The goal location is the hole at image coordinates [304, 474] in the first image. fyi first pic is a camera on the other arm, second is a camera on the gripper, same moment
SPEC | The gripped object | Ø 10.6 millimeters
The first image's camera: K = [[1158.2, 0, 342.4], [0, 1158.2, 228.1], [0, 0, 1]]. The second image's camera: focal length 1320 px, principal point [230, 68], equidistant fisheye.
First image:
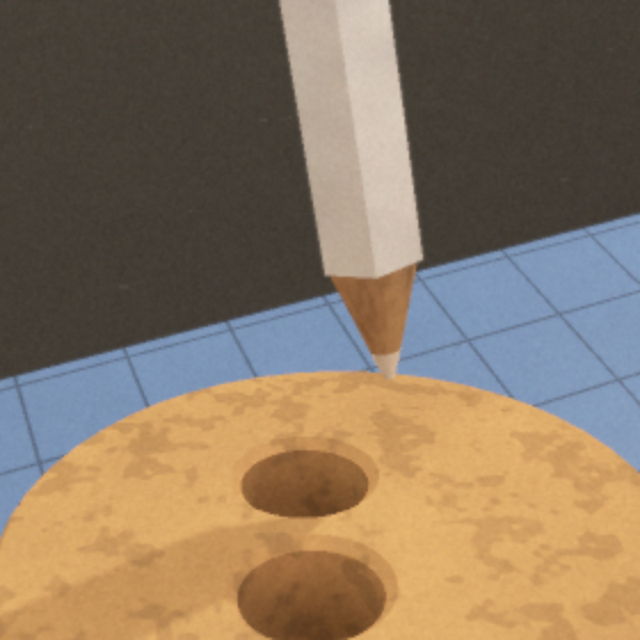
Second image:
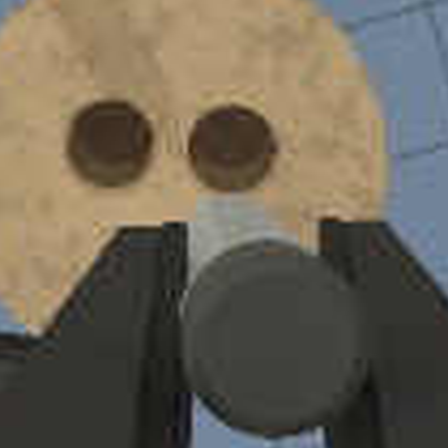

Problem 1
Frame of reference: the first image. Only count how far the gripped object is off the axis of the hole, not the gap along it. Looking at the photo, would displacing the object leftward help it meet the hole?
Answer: Yes

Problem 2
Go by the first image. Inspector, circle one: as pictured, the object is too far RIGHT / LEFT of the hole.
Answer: Right

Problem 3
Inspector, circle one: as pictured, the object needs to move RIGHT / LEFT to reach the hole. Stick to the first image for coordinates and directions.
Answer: Left

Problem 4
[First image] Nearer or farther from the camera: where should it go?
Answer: farther

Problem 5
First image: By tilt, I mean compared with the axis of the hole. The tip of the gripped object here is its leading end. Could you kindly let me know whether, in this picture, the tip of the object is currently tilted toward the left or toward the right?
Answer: The tip is tilted toward the right.

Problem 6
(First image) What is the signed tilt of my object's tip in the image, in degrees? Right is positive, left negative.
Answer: 8.6°
